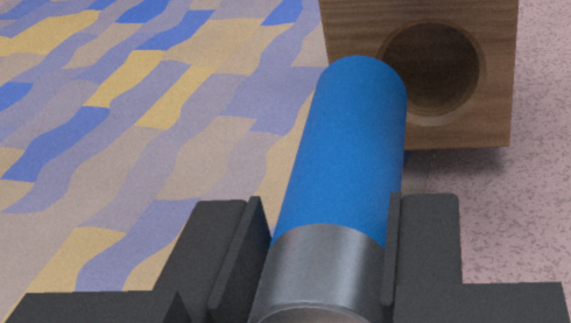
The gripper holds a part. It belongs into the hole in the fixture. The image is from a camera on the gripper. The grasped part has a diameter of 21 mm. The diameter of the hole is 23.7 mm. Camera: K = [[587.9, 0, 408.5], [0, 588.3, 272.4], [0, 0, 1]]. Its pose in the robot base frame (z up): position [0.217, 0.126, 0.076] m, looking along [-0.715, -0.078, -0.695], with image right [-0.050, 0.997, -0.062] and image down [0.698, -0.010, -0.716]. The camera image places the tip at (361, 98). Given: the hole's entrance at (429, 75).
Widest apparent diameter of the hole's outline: 100 px
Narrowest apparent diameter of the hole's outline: 95 px
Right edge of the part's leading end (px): (407, 104)
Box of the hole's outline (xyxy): [380, 25, 479, 120]
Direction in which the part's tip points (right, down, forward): [0.04, -0.72, 0.69]
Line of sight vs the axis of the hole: 26°
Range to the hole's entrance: 14.7 cm
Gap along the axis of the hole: 9.3 mm
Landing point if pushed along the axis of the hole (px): (365, 79)
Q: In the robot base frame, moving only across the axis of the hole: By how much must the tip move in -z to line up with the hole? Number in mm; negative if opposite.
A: -0.4
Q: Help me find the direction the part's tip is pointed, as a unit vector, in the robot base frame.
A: [-1.00, -0.01, 0.04]
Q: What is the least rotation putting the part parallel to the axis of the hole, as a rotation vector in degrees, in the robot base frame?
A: [0, -2, 0]
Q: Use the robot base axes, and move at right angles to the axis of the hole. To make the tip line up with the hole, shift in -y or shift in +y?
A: +y
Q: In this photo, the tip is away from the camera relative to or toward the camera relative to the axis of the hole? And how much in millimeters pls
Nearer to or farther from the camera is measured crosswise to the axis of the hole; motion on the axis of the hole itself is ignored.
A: Away, 3.1 mm
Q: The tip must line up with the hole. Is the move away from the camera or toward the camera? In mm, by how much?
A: Toward, 3.1 mm
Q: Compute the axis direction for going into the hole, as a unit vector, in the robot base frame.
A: [-1.00, -0.01, 0.00]
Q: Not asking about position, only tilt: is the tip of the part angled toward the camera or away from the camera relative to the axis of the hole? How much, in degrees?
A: Toward, 2°
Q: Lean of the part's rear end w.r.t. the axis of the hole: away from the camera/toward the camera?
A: Away
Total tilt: 2°
